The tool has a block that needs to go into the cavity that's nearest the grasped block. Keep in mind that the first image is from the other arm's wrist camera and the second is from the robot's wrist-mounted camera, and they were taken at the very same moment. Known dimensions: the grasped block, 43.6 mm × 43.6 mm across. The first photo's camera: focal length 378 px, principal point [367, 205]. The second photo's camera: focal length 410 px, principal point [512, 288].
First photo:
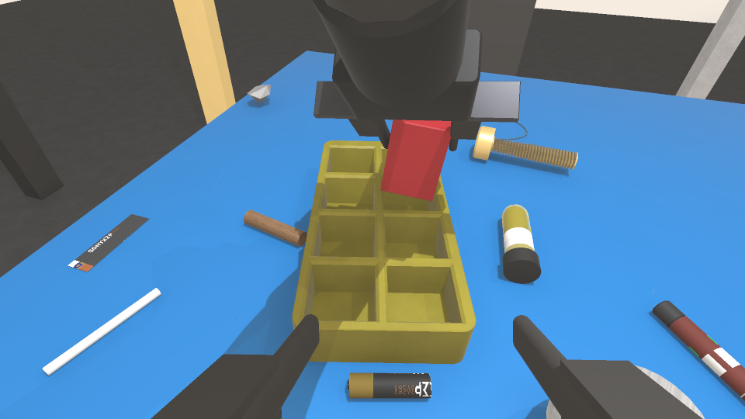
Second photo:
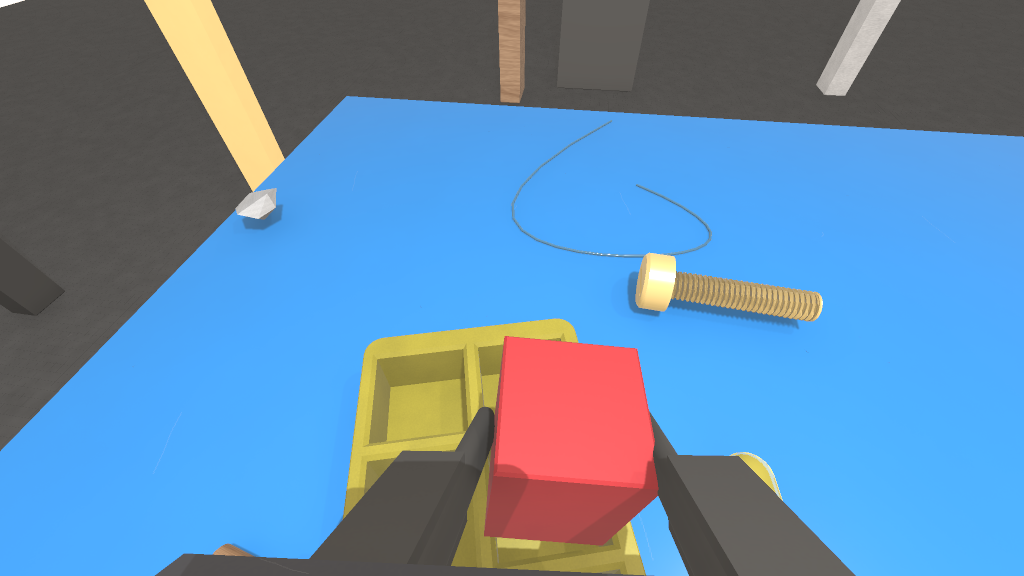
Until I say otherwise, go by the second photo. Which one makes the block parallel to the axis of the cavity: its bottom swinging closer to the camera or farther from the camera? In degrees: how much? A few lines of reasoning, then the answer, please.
If it were straight, the block would be seen about 17° from end-on
It's seen about 20° from end-on
Its back end leans 20 - 17 = 3° farther from the camera, so its bottom points closer to the camera
Final answer: Farther, 3°
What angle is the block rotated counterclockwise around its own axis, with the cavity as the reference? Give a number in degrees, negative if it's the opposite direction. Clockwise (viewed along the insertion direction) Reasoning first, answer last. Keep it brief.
Across its bottom, its midline runs from [491, 474] to [594, 483]
Matched to the cavity, that would run from [491, 485] to [592, 473]
So it's rolled about 11° clockwise
Final answer: -11
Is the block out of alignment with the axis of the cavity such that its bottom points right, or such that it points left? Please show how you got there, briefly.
Bottom at [543, 479]
50 mm back along its center line: [565, 425]
If it were straight, that would be at [550, 427]
The difference has a component of 14.6 px right
At about 3.24 px/mm, that's 14.6 / 3.24 = 4.5 mm
Its back end leans asin(4.5 / 50) = 5° that way, so its bottom points left
Final answer: Left
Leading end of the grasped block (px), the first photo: [408, 181]
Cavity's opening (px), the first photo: [409, 192]
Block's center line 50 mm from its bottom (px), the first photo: [420, 130]
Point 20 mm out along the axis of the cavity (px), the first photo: [411, 173]
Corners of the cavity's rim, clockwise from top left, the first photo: [383, 177], [431, 178], [438, 209], [384, 208]
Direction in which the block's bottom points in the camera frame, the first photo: [-0.12, 0.77, 0.63]
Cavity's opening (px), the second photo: [545, 489]
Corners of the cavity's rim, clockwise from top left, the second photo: [486, 443], [585, 430], [614, 543], [497, 562]
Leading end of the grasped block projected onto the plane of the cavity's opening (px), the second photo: [541, 487]
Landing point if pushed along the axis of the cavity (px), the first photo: [407, 191]
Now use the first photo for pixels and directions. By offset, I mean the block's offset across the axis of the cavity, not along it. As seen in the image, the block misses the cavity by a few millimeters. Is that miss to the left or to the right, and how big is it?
To the left, 1.6 mm
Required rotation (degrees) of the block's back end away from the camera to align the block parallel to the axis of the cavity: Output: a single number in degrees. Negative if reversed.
-1
